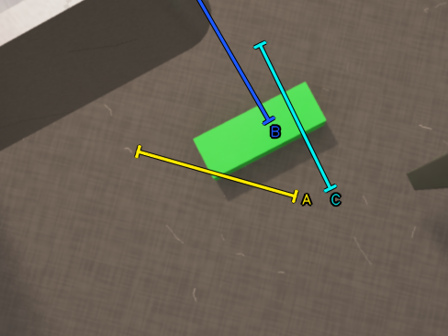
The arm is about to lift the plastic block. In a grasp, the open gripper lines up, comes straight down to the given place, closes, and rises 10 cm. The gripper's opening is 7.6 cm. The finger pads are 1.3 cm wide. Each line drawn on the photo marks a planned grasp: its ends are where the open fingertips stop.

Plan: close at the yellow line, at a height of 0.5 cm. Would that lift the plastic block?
No
